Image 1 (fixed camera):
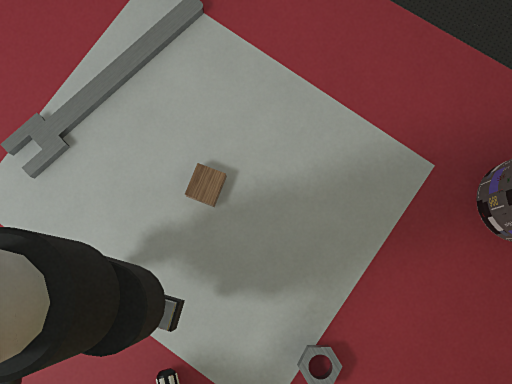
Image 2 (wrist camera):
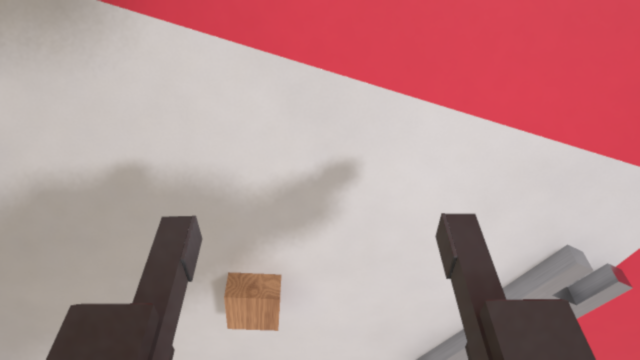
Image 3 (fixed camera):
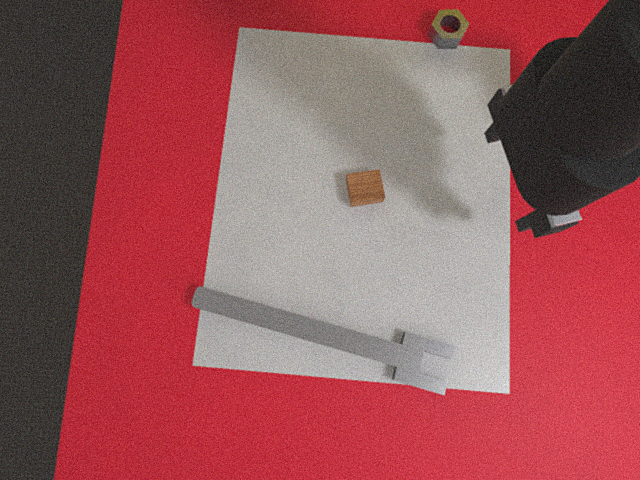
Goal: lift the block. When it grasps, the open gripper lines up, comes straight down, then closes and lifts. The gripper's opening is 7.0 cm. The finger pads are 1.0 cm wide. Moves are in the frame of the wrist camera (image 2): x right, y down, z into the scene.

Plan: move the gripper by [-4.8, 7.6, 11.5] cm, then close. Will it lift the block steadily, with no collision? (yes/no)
no
